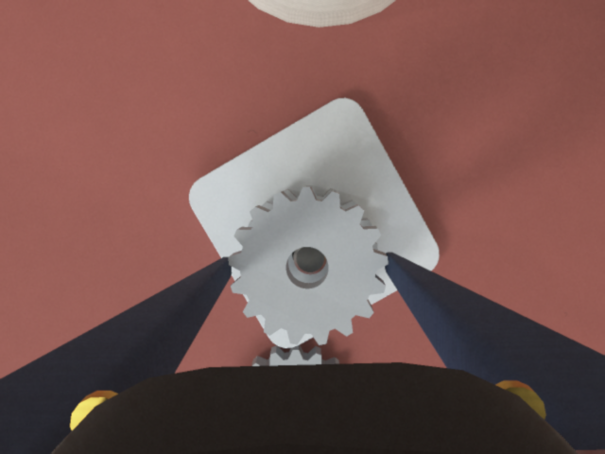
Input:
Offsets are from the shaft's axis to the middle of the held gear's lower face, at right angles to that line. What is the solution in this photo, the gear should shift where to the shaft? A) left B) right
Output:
B

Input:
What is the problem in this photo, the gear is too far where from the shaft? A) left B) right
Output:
A
